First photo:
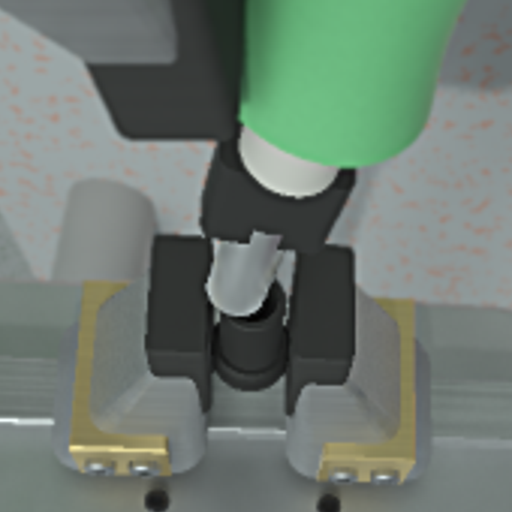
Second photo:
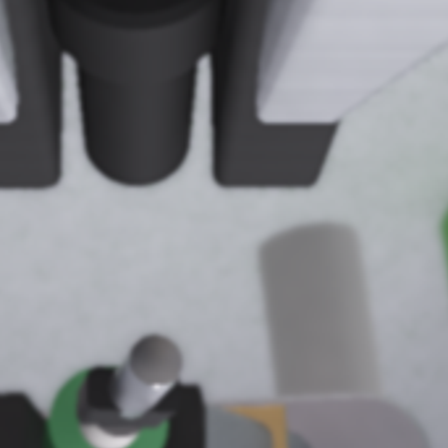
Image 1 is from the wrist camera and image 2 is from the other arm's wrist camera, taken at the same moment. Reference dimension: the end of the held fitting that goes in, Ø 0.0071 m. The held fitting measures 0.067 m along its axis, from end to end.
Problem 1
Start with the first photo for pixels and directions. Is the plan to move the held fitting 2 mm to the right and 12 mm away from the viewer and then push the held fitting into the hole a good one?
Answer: No. Swing the held fitting's rear end 10° to the left and 4° toward the viewer, pivoting on its tip. Then make that move, and slide it straight in.
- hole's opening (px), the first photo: (253, 299)
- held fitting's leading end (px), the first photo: (235, 290)
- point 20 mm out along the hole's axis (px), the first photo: (256, 236)
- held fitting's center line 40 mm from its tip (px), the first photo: (322, 69)
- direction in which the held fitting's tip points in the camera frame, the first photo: [-0.31, 0.33, 0.89]
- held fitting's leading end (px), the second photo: (156, 360)
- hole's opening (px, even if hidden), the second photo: (137, 140)
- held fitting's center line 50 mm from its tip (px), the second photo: (101, 431)
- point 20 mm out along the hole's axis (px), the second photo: (137, 238)
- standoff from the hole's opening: 28 mm
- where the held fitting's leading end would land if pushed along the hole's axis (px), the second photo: (162, 257)
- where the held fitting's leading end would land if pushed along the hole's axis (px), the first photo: (234, 373)
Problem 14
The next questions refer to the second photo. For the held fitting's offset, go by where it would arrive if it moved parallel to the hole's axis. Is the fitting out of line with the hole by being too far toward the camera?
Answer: Yes
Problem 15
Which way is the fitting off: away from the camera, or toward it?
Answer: toward
